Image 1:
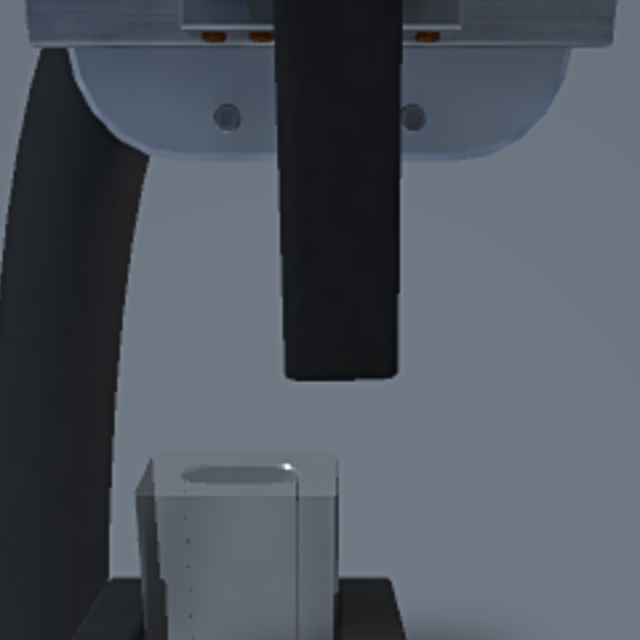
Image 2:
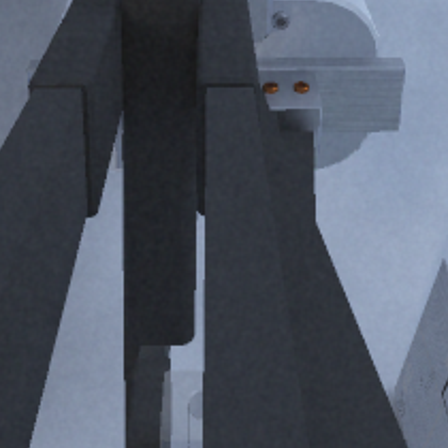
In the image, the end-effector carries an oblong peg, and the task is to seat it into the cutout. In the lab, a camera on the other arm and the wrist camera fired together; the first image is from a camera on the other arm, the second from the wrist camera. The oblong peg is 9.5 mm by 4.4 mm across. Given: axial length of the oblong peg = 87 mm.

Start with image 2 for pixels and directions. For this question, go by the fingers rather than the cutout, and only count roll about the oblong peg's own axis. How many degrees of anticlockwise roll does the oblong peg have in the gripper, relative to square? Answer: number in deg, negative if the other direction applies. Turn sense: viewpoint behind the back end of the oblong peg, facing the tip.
0

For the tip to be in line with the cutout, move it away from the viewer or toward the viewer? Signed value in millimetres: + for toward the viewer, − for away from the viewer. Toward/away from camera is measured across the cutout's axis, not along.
+2.7

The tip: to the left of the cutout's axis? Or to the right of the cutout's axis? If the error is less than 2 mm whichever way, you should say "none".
left

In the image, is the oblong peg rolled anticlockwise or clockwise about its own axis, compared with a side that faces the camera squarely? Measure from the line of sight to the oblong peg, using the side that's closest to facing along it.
clockwise

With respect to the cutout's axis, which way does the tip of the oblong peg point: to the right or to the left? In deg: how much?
left, 1 degree

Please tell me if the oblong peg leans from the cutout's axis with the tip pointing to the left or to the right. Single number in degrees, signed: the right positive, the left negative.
-1

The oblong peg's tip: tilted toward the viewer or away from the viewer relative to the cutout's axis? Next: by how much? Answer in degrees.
away, 2 degrees

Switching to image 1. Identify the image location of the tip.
[341, 376]

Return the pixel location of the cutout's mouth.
[240, 473]

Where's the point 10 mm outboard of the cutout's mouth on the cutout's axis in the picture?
[237, 362]

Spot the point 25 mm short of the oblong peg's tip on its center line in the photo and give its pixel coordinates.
[338, 40]

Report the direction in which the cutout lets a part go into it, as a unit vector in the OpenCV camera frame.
[0.00, 0.91, 0.41]

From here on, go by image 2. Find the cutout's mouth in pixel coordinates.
[224, 402]

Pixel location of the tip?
[160, 335]

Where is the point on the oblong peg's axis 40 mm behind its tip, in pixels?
[160, 74]

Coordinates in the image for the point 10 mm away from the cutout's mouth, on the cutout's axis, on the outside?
[224, 343]

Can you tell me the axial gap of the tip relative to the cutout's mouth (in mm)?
9.3 mm

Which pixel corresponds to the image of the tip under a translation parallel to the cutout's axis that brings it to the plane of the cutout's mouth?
[162, 390]

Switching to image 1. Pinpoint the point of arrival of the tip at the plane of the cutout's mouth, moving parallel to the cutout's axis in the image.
[340, 482]

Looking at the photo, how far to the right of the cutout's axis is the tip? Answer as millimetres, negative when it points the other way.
+8.8

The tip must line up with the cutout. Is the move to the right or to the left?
left
